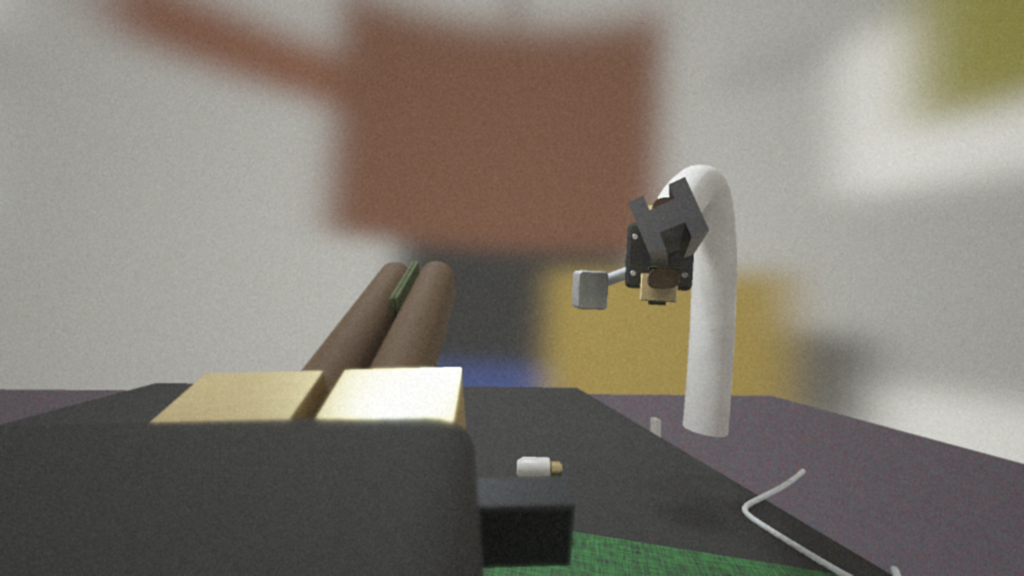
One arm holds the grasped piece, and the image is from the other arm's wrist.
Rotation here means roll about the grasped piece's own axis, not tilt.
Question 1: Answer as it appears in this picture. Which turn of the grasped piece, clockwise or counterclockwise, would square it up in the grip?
clockwise

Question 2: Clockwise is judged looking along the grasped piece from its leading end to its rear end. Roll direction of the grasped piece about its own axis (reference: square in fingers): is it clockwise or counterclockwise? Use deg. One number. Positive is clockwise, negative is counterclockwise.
-24
